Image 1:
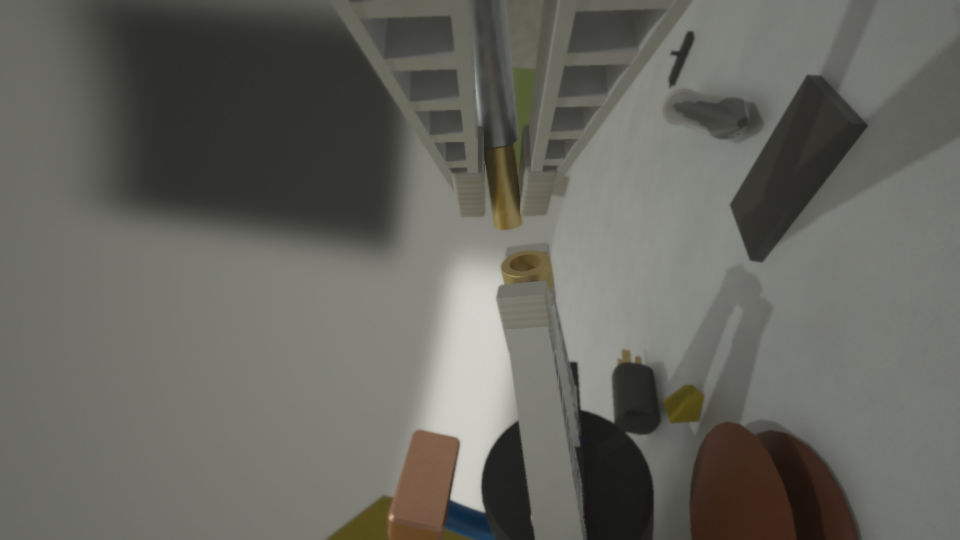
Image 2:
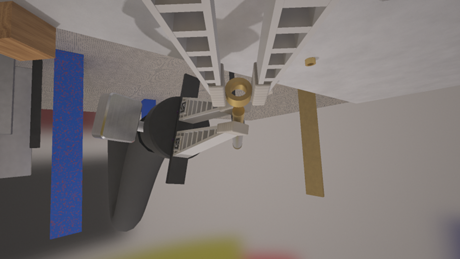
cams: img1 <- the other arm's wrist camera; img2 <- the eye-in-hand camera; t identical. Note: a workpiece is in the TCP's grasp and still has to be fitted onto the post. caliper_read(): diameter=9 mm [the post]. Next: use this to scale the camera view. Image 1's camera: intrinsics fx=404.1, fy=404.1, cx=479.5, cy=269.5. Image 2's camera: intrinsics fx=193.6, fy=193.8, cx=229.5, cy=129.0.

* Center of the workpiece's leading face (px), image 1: (525, 262)
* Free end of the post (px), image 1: (508, 223)
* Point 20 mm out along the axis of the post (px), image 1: (514, 277)
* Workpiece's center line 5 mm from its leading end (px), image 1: (527, 275)
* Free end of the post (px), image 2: (238, 110)
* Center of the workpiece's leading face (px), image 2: (238, 96)
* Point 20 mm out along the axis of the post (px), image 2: (238, 97)
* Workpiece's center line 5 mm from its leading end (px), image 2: (238, 92)
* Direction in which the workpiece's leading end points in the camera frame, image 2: [0.03, 0.36, 0.93]
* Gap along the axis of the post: 14.3 mm
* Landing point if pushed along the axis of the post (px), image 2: (238, 105)
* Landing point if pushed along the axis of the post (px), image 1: (521, 222)
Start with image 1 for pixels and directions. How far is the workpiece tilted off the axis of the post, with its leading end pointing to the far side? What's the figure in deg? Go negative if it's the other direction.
0
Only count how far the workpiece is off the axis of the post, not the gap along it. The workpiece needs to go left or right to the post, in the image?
Left
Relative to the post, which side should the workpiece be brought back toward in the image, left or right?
Left
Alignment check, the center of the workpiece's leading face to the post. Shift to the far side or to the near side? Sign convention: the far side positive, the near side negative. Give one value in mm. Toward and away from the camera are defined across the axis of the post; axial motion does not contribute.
0.7
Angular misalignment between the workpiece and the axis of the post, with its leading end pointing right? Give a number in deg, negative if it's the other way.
-4
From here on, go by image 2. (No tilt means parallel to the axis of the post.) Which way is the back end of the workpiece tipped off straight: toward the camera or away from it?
The back end is tipped away from the camera.
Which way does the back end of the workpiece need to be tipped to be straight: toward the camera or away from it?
The back end needs to be tipped toward the camera.
